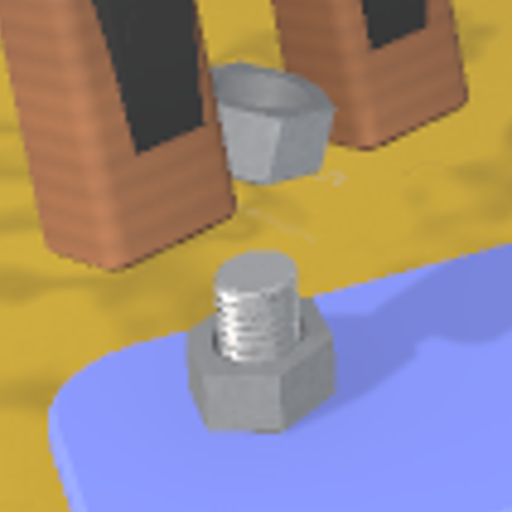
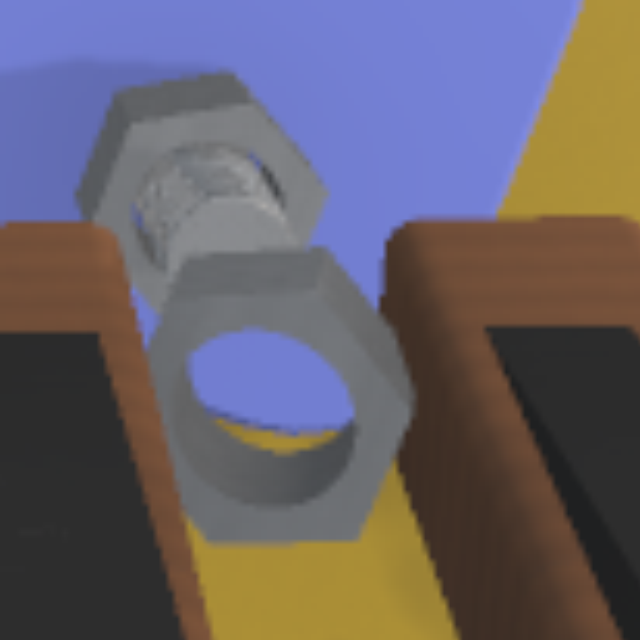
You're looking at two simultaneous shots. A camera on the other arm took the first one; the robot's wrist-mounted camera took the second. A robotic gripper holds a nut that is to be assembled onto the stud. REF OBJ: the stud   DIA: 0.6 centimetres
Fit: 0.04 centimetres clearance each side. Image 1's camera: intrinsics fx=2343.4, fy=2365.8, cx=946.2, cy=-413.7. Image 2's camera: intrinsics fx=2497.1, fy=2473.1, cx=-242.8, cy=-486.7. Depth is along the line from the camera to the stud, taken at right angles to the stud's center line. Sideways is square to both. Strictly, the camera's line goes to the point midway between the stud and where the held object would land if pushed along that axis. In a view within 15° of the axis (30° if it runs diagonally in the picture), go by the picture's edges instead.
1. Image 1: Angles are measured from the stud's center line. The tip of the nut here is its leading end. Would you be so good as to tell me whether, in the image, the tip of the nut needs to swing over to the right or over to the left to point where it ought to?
It needs to swing 15.3° over to the right.

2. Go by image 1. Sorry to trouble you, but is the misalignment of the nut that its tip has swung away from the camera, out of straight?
No
